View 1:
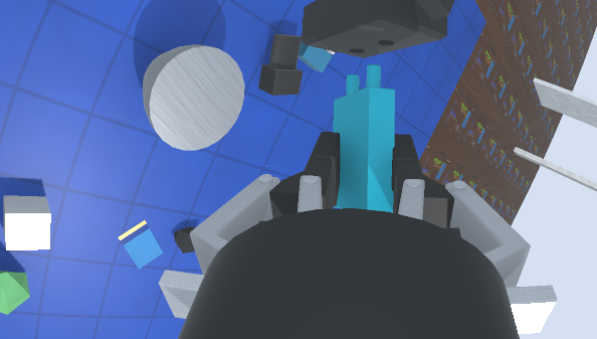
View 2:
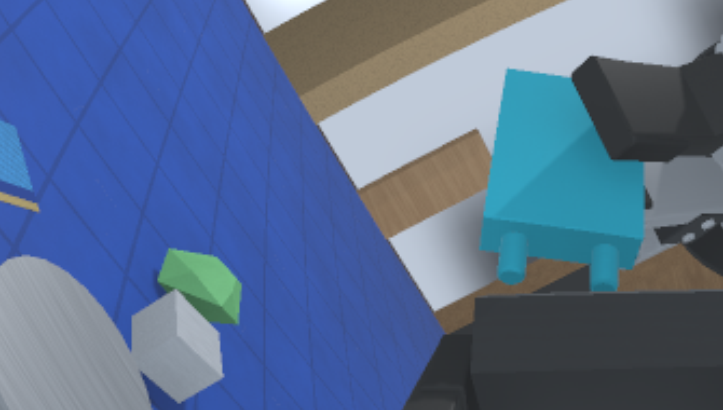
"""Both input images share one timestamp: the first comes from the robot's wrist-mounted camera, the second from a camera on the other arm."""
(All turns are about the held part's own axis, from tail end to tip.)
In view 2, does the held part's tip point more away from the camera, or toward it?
toward

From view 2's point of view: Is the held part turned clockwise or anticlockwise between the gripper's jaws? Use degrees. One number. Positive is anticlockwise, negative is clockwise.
29

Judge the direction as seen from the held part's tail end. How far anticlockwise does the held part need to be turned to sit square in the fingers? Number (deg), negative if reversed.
29

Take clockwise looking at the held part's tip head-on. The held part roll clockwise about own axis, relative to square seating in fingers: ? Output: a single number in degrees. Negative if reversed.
-29

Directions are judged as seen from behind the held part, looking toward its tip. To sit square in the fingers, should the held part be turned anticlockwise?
yes
